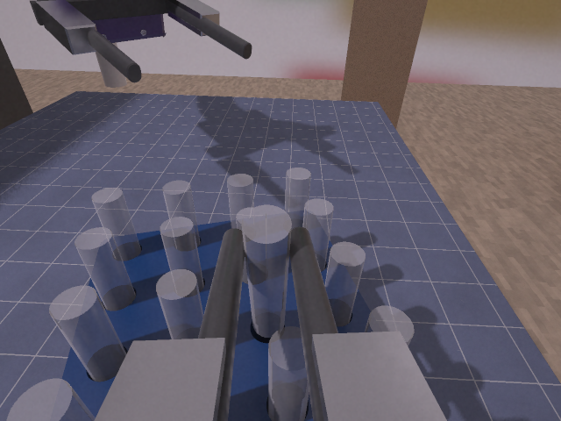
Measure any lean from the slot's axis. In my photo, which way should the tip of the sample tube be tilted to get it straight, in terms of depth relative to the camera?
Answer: Toward the camera
